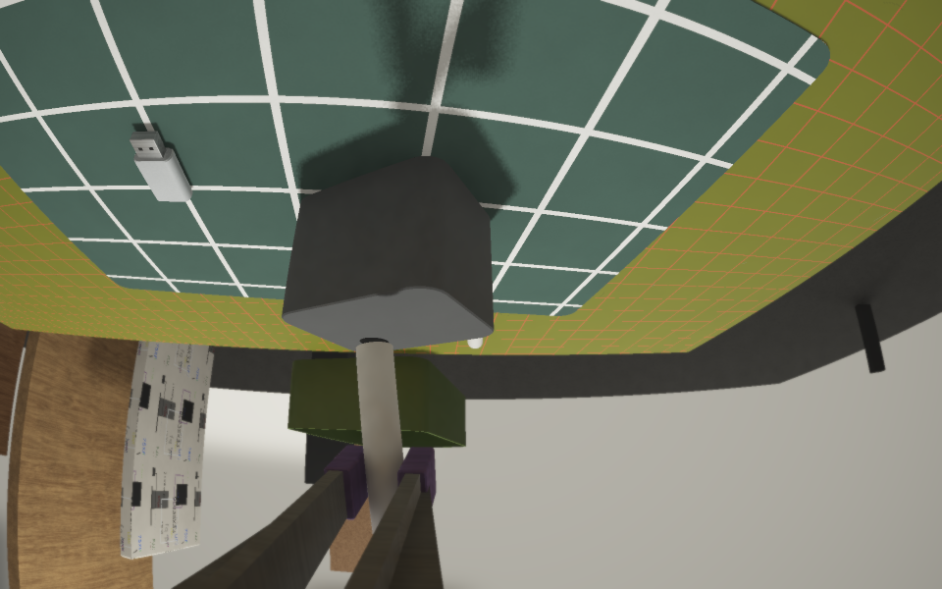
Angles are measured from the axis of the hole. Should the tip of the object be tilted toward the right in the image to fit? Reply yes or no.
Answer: yes

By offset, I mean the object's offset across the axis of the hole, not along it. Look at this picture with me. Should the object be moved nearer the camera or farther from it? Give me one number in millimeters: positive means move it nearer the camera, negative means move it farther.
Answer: -53 mm
